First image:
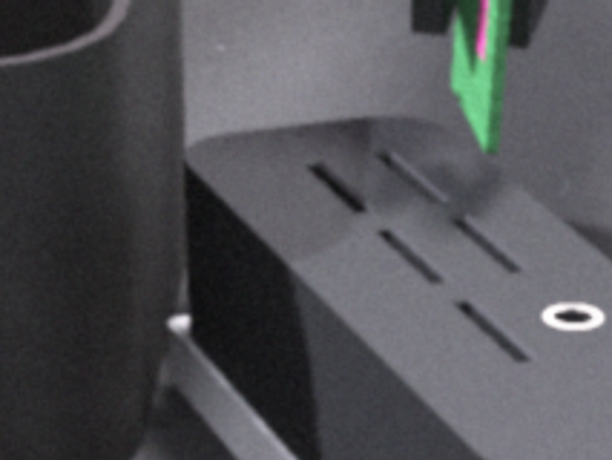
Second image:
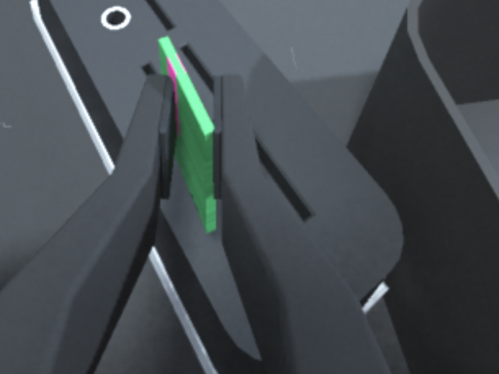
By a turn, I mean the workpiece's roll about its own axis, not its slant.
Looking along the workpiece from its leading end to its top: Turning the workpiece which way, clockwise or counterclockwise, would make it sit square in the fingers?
counterclockwise
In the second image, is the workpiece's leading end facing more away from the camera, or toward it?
away
